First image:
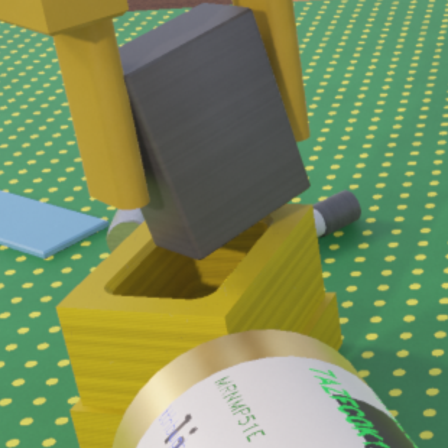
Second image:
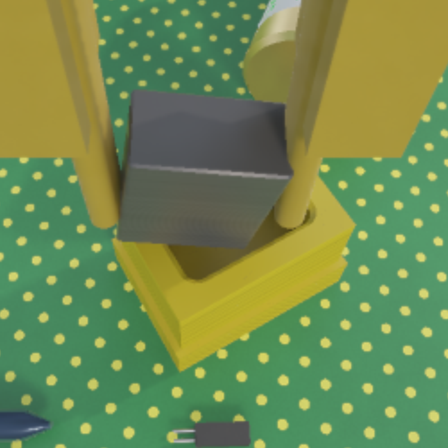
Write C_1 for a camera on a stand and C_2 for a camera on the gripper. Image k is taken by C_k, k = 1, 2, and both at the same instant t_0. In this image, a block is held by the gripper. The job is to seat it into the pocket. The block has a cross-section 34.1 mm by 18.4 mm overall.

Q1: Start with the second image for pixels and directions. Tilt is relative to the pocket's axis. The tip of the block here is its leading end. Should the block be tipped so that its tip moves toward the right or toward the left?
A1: Its tip should move toward the right.
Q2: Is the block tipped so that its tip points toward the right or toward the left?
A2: Its tip points toward the left.
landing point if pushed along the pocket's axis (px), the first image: (236, 229)
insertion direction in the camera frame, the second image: [0.00, 0.50, 0.87]
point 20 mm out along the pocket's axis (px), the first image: (175, 168)
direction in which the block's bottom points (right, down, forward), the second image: [-0.16, 0.43, 0.89]
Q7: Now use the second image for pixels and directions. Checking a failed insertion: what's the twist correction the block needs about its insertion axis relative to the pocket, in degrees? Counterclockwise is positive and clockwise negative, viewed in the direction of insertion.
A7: 30°
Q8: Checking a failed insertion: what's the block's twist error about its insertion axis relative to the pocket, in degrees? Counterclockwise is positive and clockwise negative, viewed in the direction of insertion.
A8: -30°
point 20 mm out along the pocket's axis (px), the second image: (236, 177)
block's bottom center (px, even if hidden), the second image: (182, 213)
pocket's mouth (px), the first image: (192, 252)
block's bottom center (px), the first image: (234, 216)
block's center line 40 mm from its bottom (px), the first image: (172, 53)
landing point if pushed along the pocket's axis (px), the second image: (182, 218)
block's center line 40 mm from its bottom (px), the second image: (209, 140)
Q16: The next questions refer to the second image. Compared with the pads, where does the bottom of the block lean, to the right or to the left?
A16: left
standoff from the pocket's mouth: 3.3 mm
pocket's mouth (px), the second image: (232, 214)
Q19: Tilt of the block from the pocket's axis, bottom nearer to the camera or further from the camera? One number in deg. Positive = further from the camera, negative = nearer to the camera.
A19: 4
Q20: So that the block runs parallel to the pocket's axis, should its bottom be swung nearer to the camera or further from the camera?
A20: nearer
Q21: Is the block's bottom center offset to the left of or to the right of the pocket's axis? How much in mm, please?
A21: left, 13.4 mm
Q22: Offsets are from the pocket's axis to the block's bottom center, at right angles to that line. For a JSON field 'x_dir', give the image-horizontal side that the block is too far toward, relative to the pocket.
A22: left
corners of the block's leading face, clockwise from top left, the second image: (121, 178), (242, 187), (244, 247), (118, 239)
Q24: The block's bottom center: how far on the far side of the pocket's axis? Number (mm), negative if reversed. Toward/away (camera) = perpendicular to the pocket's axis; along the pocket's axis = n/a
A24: -1.9
